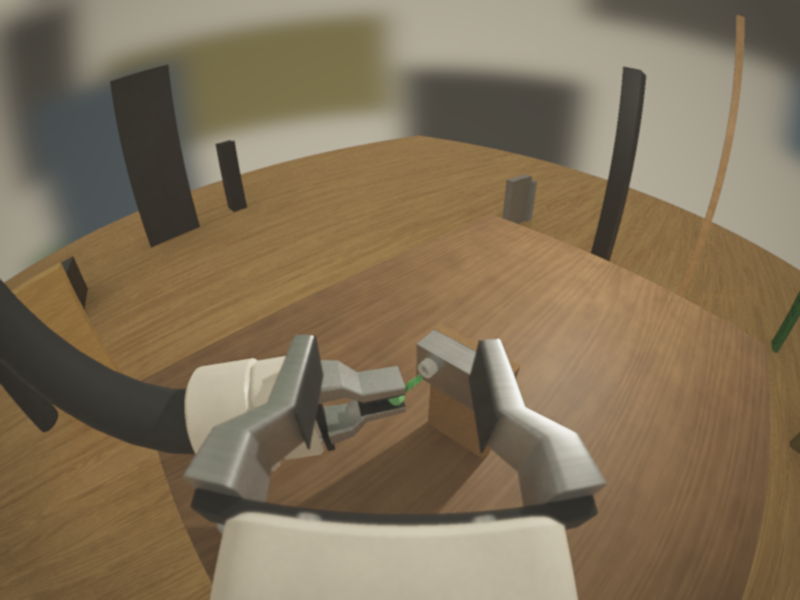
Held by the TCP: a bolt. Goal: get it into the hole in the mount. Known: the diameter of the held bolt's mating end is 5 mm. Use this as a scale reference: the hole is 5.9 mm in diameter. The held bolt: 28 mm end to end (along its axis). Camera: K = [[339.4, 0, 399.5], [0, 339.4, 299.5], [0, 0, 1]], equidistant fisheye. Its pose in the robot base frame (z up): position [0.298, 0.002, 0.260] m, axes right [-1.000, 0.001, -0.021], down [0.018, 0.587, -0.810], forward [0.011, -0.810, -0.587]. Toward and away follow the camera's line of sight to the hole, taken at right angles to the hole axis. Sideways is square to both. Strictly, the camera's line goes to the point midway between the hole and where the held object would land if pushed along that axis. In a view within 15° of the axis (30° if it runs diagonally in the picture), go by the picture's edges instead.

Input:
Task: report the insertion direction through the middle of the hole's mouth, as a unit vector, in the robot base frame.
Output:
[-0.67, -0.74, 0.00]
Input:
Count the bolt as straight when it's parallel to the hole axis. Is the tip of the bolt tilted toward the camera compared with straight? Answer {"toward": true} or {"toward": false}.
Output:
{"toward": false}
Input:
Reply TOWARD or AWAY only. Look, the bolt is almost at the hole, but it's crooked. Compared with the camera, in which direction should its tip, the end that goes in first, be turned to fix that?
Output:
TOWARD
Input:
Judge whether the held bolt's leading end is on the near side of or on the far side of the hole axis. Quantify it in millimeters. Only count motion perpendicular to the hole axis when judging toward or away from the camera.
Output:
0.9 mm to the near side
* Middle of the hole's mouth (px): (424, 371)
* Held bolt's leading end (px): (420, 377)
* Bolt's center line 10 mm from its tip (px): (411, 384)
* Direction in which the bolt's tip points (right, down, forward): [0.66, -0.31, 0.68]
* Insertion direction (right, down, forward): [0.67, -0.45, 0.59]
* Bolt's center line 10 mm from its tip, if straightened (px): (411, 386)
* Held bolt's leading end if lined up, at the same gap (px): (418, 376)
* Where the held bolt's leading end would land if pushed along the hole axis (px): (426, 372)
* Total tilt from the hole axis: 9.6 degrees
